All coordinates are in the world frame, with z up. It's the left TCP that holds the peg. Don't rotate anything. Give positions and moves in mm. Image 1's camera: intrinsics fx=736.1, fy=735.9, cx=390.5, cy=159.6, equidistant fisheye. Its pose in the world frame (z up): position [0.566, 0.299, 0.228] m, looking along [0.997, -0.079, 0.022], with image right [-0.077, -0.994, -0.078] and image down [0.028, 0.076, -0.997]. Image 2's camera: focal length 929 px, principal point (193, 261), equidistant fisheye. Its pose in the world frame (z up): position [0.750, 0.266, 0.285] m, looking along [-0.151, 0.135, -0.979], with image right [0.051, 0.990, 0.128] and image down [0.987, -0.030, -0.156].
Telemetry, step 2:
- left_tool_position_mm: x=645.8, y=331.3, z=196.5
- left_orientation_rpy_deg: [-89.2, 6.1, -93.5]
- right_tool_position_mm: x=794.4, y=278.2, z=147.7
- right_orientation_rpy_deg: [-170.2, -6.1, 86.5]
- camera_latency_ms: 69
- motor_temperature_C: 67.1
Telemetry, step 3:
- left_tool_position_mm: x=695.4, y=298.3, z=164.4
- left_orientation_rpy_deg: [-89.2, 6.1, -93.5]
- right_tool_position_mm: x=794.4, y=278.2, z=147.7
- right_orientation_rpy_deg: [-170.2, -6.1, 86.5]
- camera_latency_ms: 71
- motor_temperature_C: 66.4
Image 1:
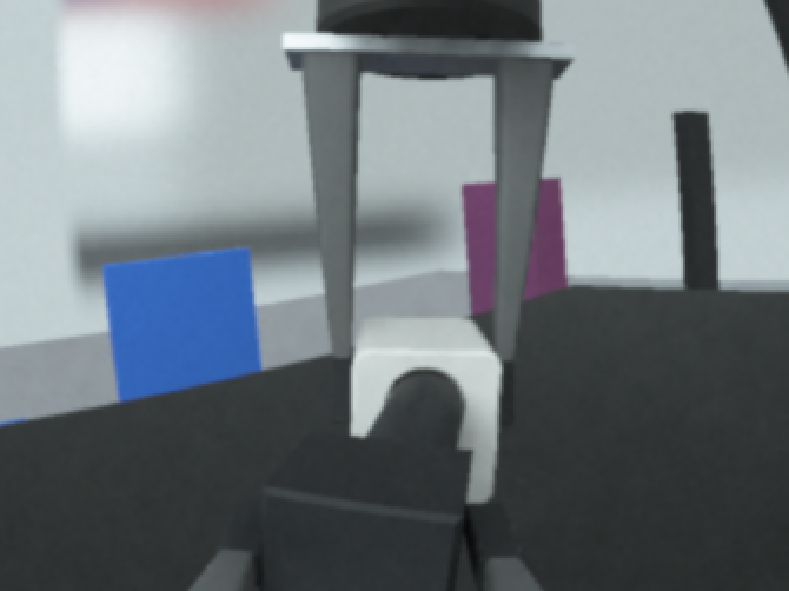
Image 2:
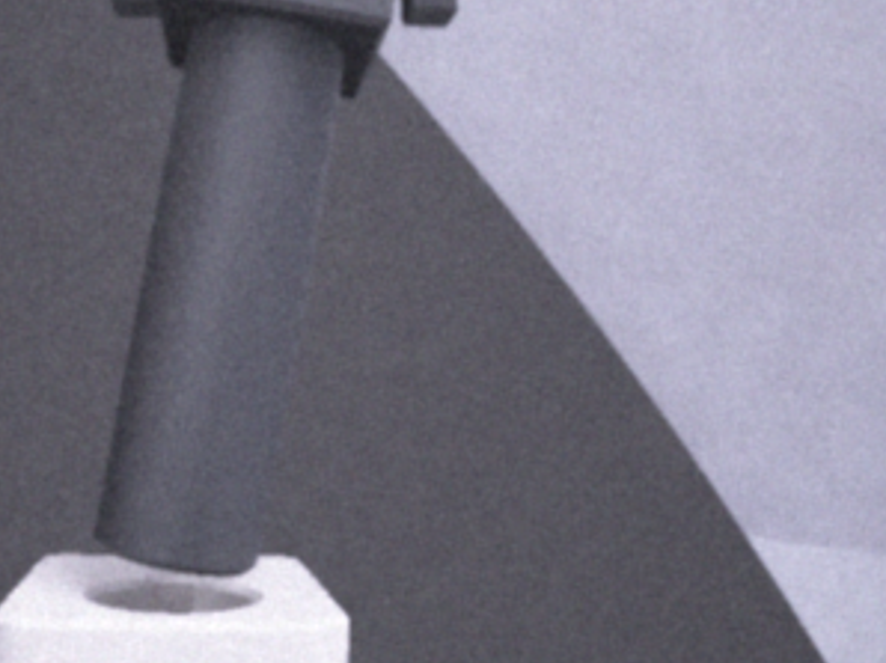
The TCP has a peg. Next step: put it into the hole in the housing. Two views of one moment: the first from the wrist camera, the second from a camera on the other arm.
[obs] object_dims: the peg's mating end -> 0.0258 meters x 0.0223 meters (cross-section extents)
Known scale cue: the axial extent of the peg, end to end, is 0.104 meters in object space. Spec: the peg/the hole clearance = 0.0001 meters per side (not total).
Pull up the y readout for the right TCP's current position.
278.2

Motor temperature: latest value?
66.4 C
